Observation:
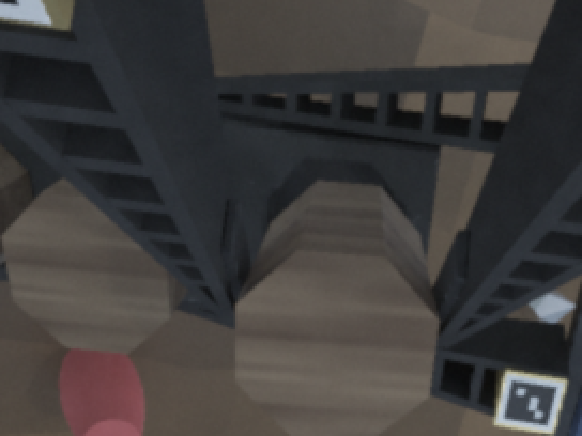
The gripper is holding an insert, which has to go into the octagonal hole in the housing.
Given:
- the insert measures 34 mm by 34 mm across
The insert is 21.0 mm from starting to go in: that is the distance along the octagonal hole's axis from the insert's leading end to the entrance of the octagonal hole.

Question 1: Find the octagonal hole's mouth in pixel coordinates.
[334, 235]
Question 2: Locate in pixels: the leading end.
[344, 258]
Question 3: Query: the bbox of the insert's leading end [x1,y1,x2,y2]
[270, 181, 418, 329]
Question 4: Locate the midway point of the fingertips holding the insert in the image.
[338, 314]
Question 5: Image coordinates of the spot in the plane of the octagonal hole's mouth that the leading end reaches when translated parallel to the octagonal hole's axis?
[351, 230]
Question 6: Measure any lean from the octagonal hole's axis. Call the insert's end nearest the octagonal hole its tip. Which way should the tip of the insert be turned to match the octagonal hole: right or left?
Right
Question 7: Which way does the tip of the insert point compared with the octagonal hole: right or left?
Left
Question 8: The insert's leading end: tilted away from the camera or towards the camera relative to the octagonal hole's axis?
Away
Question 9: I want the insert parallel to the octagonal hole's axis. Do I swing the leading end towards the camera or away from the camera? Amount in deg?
4.8 deg towards
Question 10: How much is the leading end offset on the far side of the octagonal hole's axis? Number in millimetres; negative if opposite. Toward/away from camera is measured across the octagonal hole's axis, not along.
-2.5
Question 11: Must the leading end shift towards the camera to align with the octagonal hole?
No
